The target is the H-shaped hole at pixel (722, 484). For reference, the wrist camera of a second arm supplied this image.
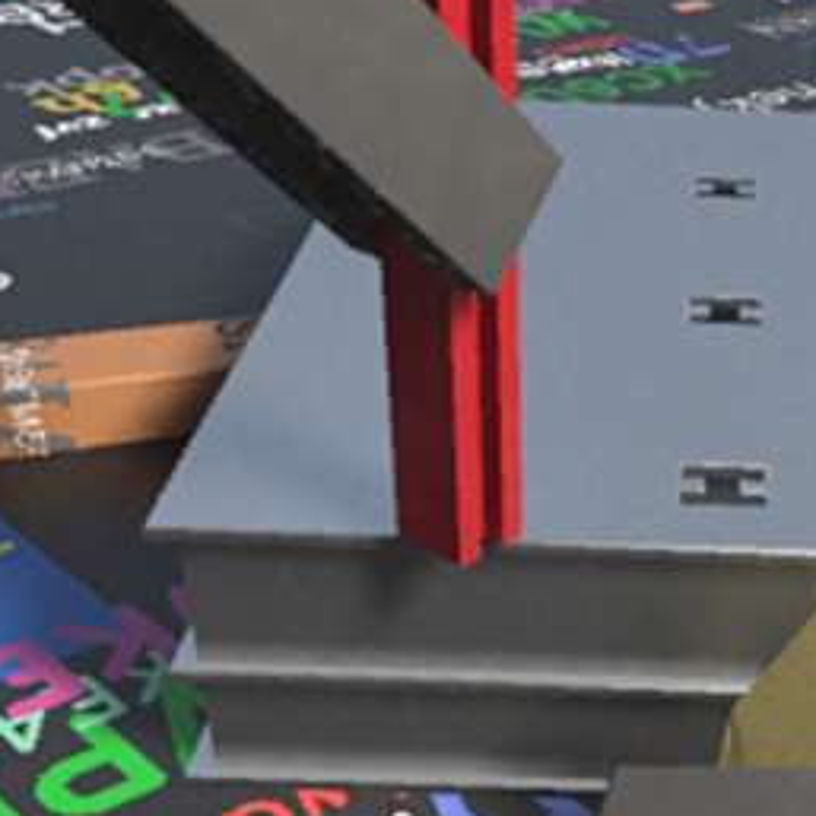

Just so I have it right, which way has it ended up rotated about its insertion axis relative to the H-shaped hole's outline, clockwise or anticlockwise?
Clockwise
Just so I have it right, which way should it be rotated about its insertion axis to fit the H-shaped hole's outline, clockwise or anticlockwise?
Anticlockwise
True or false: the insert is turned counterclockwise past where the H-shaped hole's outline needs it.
False
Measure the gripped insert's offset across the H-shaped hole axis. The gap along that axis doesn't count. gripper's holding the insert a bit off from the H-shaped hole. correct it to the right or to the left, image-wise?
to the right
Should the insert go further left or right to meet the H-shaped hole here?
right
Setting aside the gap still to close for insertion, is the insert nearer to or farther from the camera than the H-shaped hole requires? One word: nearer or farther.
nearer
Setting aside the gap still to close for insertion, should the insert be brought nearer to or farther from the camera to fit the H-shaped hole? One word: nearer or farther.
farther
